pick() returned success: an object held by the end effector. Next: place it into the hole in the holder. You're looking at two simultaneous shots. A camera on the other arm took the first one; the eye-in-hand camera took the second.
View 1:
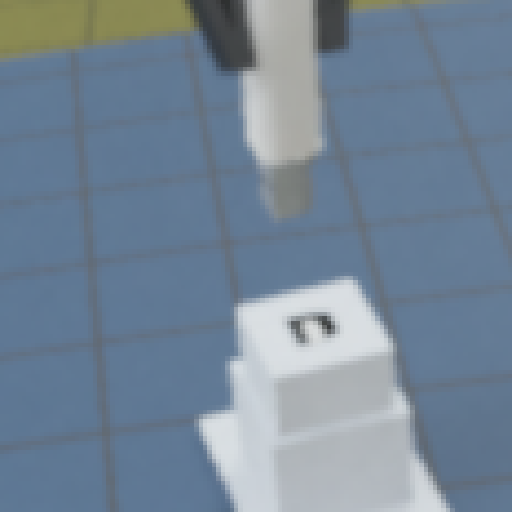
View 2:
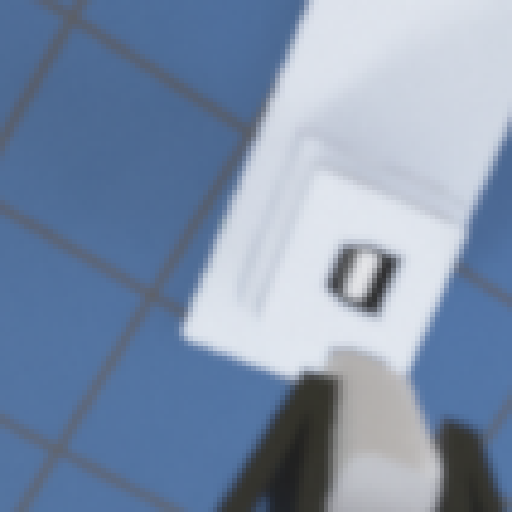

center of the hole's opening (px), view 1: [313, 327]
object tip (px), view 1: [288, 205]
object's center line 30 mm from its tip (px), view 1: [278, 51]
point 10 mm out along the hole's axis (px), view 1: [309, 280]
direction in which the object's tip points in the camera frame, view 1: [0.06, 0.69, 0.72]
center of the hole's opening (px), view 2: [361, 276]
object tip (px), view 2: [349, 377]
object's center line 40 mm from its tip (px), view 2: [373, 490]
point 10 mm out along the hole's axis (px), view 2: [368, 292]
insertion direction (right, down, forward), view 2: [-0.20, -0.32, 0.92]
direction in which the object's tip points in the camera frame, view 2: [-0.18, -0.32, 0.93]
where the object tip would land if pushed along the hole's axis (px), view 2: [337, 337]
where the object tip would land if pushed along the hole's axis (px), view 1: [297, 300]

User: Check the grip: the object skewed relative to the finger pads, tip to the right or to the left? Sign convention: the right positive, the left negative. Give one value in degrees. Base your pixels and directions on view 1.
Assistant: -1.2

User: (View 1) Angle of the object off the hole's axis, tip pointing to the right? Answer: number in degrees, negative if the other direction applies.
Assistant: -1.1

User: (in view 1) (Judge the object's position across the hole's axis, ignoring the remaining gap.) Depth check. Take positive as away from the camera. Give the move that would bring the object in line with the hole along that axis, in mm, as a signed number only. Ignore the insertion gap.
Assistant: -8.7

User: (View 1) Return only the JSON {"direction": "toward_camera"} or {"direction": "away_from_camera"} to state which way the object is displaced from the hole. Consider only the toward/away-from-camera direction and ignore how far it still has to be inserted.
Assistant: {"direction": "away_from_camera"}

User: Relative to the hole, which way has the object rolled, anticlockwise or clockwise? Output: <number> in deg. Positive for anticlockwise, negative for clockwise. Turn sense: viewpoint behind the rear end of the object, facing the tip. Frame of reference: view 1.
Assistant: 0.5
